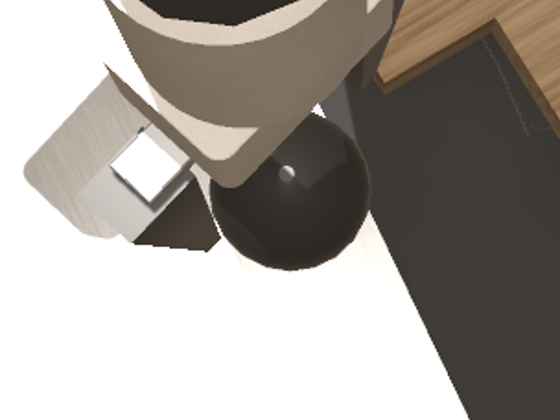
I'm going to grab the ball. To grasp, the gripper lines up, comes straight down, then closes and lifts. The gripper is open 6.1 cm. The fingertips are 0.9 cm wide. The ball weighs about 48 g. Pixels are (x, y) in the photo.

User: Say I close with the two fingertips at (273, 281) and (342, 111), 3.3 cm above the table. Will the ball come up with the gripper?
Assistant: Yes.
